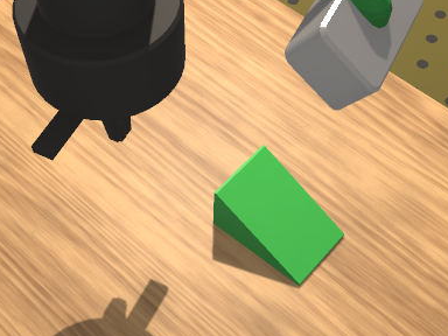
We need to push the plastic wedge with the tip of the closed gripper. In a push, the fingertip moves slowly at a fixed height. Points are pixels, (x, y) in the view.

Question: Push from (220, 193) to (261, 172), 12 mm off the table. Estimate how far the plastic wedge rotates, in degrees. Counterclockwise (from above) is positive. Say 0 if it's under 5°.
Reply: -11
